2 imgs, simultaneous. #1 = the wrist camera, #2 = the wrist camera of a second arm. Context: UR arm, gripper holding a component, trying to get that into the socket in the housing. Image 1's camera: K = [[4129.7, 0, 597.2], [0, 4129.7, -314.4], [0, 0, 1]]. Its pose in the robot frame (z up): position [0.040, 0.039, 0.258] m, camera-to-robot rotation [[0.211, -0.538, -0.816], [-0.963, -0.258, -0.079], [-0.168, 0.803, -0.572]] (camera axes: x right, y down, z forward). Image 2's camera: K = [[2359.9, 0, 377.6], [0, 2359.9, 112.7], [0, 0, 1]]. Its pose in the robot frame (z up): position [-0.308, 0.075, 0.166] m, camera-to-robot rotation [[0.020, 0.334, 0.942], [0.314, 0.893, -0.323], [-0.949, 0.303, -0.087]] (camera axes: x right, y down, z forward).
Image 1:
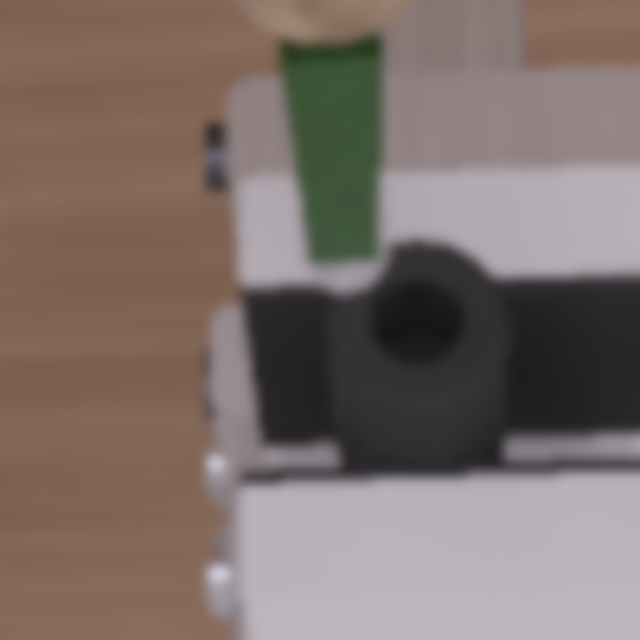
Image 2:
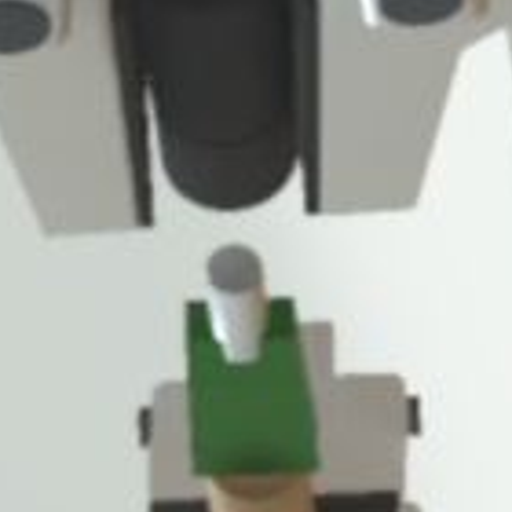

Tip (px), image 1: (344, 253)
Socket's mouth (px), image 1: (417, 319)
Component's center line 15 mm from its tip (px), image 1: (335, 127)
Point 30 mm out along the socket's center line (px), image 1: (409, 71)
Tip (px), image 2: (233, 269)
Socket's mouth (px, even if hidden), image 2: (230, 153)
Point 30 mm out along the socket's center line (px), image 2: (251, 341)
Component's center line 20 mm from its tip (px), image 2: (247, 384)
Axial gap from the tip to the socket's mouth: 10 mm
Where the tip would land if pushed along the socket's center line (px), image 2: (225, 199)
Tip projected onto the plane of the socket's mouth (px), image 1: (350, 331)
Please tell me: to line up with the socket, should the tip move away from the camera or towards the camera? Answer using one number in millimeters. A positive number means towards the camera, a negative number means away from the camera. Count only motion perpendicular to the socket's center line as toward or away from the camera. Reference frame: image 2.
-3
